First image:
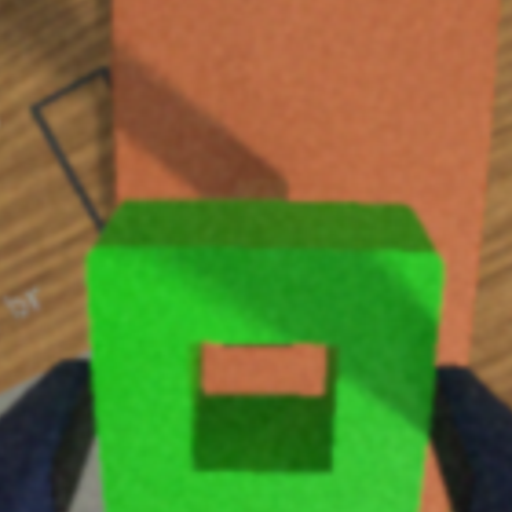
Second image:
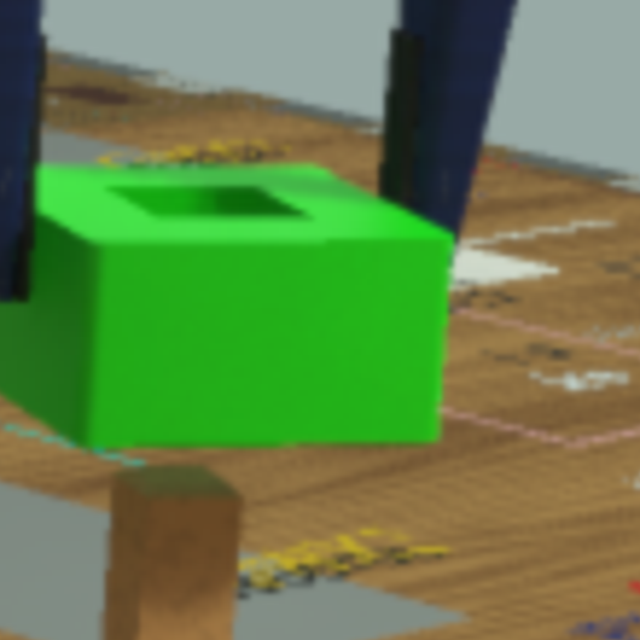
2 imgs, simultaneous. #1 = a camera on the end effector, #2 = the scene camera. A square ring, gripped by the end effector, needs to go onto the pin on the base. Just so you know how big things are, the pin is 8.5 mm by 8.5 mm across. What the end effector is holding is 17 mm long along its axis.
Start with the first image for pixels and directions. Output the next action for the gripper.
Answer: It's lined up and straight, so slide it straight on.
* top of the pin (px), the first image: [258, 317]
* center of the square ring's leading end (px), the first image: [264, 338]
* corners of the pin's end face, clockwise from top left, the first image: [228, 288], [288, 289], [287, 344], [228, 343]
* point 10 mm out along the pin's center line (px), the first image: [257, 351]
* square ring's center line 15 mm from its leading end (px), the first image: [263, 399]
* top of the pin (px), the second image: [178, 476]
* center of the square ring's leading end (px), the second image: [192, 403]
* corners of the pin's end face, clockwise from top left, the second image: [124, 467], [202, 465], [232, 485], [153, 487]
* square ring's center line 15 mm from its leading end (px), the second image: [204, 228]
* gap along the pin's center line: 6.3 mm
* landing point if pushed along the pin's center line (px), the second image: [187, 476]
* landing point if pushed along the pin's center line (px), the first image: [265, 317]
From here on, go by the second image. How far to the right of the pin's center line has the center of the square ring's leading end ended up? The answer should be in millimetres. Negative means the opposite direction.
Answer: 0.7
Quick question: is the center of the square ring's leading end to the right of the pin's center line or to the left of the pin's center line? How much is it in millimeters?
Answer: right, 0.7 mm
